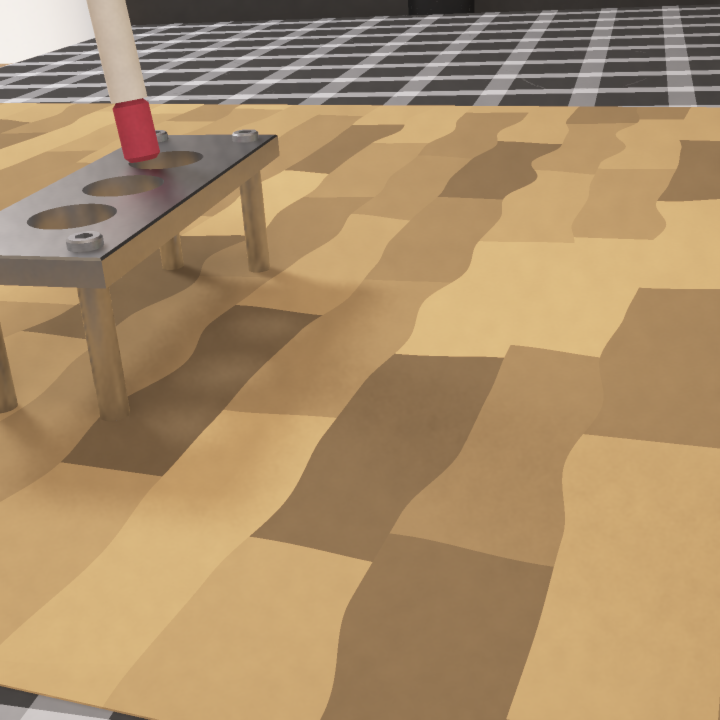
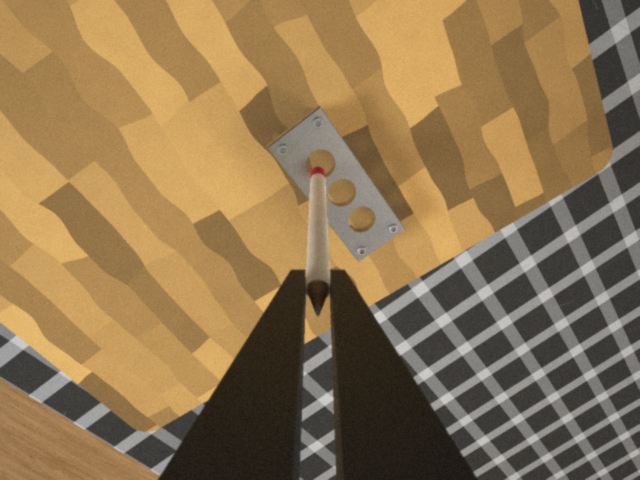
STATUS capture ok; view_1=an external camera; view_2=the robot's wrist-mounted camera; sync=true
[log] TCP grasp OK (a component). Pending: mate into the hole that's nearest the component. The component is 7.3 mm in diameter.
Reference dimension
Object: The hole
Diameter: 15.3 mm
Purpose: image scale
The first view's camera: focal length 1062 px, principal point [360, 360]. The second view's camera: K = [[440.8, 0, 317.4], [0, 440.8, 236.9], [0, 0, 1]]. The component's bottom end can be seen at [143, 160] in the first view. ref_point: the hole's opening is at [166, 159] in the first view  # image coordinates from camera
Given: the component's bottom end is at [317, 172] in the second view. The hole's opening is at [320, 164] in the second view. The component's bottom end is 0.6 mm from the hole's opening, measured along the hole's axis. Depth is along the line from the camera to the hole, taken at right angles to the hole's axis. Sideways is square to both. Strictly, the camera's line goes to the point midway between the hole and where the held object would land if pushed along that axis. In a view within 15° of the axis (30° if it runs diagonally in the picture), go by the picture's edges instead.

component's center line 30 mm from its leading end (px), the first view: [107, 7]
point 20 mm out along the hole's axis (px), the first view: [152, 60]
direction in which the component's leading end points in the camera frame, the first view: [0.18, 0.94, 0.29]
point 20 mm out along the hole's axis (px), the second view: [328, 176]
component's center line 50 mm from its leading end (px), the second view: [317, 211]
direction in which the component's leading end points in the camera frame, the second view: [0.00, -0.44, 0.90]
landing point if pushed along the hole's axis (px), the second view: [317, 172]
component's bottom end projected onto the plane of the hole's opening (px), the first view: [143, 162]
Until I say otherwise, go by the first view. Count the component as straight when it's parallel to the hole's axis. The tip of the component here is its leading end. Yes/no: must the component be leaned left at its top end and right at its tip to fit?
no
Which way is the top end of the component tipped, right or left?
It's tipped left.
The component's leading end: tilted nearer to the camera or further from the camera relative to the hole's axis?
nearer
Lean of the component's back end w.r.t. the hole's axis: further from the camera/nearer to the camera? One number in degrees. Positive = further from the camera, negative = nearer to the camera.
8
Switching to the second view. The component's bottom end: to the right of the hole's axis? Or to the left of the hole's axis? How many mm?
left, 3.5 mm
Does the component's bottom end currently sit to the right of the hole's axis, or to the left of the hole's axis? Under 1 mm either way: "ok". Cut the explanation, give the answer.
left
